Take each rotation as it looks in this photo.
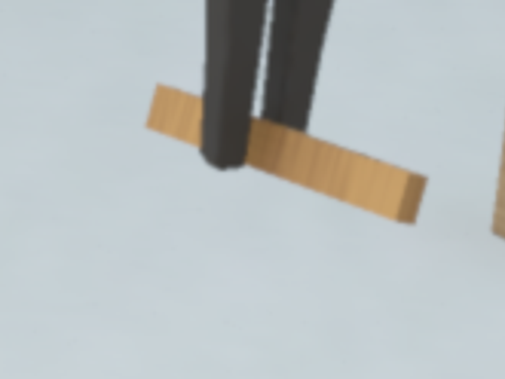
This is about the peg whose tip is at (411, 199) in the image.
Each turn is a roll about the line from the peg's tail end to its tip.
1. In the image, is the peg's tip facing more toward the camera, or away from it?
Toward
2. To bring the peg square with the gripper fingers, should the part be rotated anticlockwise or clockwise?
Anticlockwise
